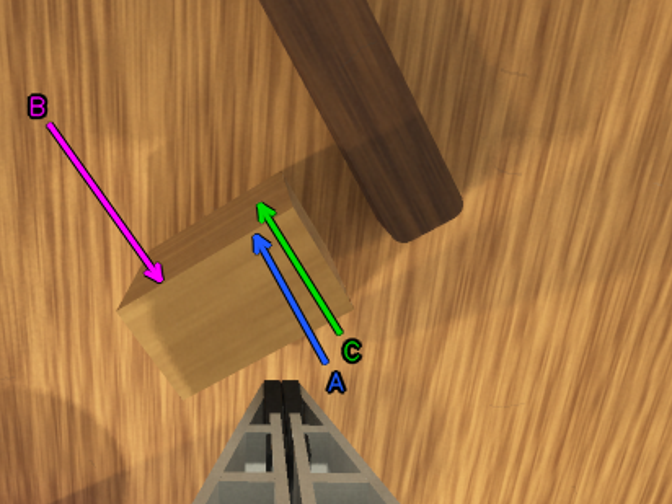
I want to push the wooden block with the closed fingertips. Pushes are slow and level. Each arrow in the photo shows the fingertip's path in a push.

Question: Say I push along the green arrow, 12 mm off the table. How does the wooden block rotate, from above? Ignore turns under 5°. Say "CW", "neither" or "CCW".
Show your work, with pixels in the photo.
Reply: The push goes from (339, 332) to (260, 205).
In the photo, it goes mostly up.
The center of mass is at (236, 275). Projected to the push's height, it's at (237, 260).
The push's line passes right of the center of mass.
Pushing up, right of the center of mass, turns it counterclockwise.
Answer: CCW
